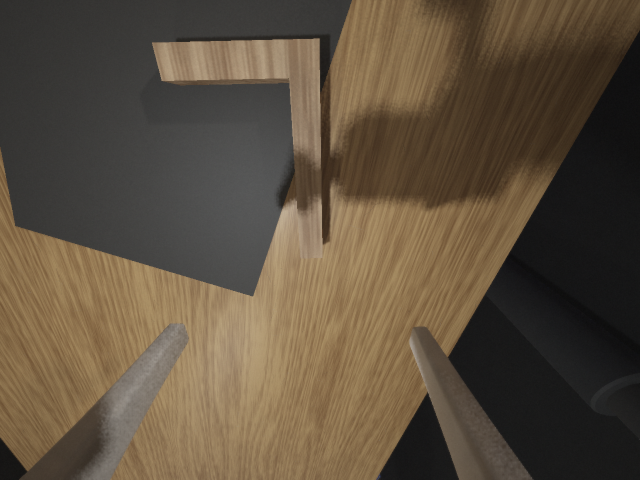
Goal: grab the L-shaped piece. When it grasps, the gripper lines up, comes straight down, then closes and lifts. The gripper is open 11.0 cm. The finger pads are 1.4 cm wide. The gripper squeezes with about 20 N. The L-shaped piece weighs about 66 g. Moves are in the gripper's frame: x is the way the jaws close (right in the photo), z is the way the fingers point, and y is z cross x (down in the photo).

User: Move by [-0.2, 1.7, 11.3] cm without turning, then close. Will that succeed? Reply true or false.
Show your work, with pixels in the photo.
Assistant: Open fingertips: [248, 250] and [366, 252]
Their height above the table: 1.1 cm
Way in: clear.
The fingers overlap it by 1.2 cm from their tips.
Width at the pads: 1.9 cm
Once gripped, the pads press on it head-on.
Weight: about 66 g
Center of mass: [283, 134], 10.1 cm horizontally from the middle of where it's gripped
The pads can hold that.
Answer: true

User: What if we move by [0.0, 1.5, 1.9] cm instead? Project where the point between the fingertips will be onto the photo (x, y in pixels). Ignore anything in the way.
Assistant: [302, 325]

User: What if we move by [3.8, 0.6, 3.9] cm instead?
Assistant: [362, 292]
